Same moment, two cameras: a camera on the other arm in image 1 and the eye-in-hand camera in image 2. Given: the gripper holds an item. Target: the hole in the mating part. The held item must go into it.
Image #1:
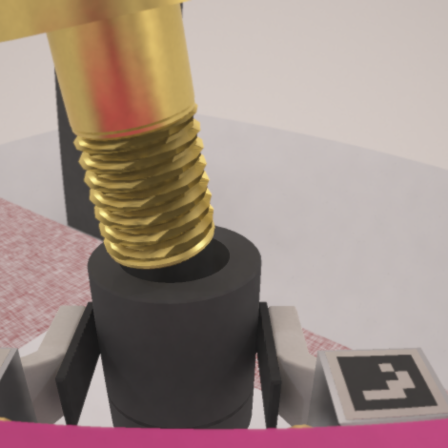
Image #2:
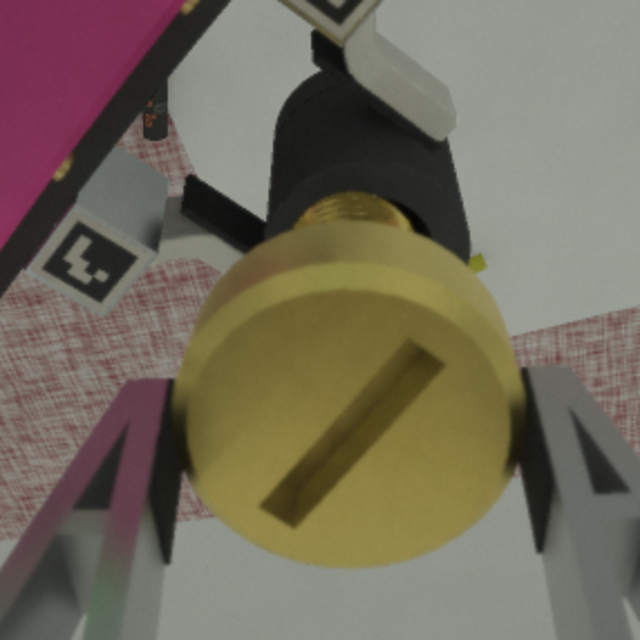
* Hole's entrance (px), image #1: (174, 255)
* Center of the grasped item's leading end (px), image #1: (161, 237)
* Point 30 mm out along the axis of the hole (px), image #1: (168, 95)
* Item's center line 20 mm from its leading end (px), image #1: (137, 132)
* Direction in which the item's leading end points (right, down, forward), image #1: [0.13, 0.77, 0.63]
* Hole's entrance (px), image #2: (367, 253)
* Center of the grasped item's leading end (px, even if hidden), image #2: (352, 250)
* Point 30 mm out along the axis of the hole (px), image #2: (375, 373)
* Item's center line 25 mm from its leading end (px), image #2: (351, 319)
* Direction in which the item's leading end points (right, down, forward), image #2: [0.04, -0.44, 0.90]
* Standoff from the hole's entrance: 5.9 mm
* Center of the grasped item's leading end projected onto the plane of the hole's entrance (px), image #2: (351, 230)
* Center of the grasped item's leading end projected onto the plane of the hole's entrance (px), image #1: (162, 267)
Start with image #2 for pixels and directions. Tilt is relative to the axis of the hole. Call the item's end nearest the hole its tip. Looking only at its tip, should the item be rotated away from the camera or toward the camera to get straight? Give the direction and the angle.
Toward the camera, 11.7°
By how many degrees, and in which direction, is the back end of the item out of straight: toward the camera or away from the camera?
11.7°, toward the camera
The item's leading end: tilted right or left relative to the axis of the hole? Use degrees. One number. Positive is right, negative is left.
1.2
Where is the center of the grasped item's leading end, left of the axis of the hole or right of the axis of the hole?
Left
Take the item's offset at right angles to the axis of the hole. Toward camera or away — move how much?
4.6 mm away from the camera.
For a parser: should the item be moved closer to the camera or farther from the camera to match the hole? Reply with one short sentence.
It should be moved farther from the camera.
